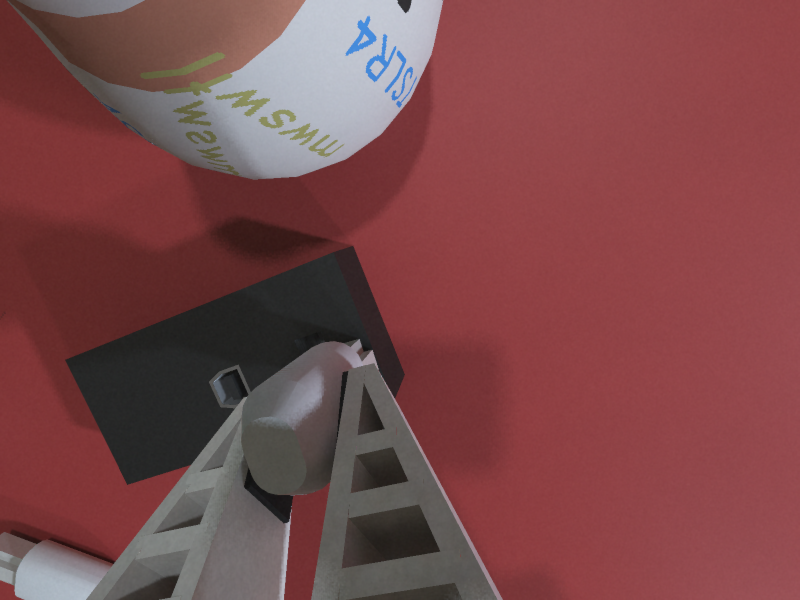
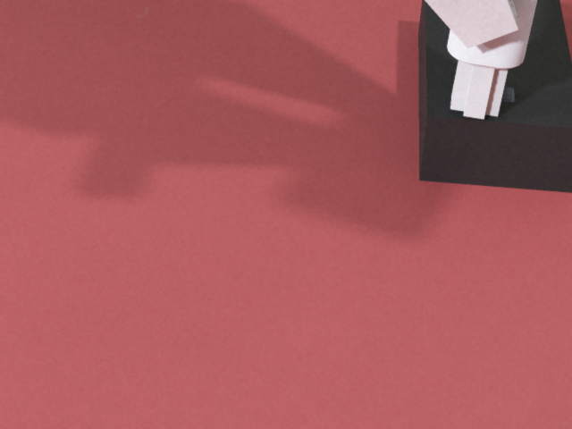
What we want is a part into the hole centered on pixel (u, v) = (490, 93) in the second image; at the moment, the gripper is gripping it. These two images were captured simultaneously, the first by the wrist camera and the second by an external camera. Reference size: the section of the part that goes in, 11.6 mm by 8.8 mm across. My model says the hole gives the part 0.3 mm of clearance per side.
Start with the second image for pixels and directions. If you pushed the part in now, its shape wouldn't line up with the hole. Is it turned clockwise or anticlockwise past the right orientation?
It's turned clockwise past it.

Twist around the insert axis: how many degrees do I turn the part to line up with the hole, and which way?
4°, counterclockwise

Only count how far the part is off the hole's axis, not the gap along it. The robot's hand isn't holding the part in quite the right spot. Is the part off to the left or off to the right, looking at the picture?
It's off to the left.

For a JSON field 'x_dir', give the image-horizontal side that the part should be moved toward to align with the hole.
right

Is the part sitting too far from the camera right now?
No

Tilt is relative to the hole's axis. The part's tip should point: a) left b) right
b

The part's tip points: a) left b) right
a

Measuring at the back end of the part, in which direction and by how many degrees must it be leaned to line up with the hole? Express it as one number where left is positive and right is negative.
+3°
